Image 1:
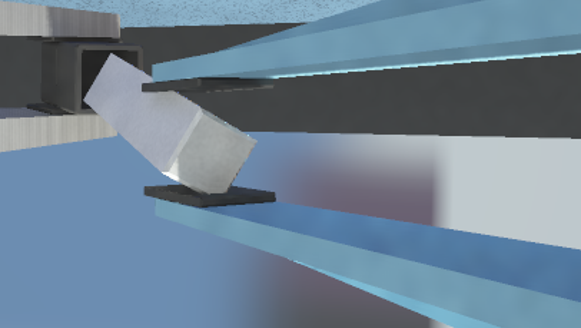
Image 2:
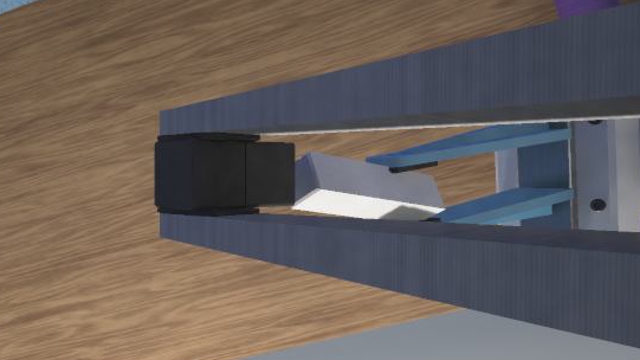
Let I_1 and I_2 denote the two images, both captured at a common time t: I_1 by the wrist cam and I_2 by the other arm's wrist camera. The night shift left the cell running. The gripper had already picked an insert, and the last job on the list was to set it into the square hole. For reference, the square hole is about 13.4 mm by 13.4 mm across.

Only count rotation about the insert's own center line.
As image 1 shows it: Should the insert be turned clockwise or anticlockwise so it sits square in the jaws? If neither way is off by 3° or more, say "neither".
Anticlockwise

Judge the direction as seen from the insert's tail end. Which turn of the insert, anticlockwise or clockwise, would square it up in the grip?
Anticlockwise

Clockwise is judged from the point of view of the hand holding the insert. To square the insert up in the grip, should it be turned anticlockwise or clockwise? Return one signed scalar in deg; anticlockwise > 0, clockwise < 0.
29
